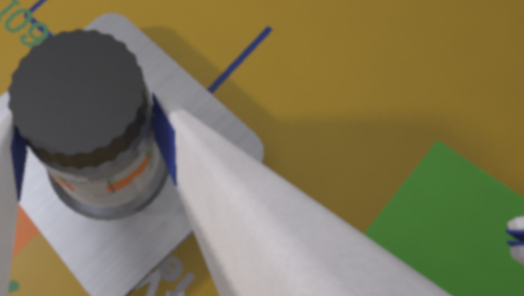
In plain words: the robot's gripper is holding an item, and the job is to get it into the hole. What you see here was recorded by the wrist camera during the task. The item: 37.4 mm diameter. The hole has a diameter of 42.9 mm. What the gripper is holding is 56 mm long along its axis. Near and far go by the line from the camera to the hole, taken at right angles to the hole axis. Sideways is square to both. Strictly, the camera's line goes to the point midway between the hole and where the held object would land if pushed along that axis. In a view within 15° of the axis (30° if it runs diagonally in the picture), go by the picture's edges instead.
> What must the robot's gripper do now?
Swing the item's tail end 2.6° towards the camera, pivoting on its lower end. Move the item 2.4 mm away from the camera. Then push it straight in.
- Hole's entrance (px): (107, 155)
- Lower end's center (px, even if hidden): (106, 155)
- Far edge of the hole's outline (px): (87, 106)
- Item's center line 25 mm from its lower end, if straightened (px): (97, 132)
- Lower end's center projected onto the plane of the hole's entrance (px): (109, 161)
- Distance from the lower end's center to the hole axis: 2.4 mm
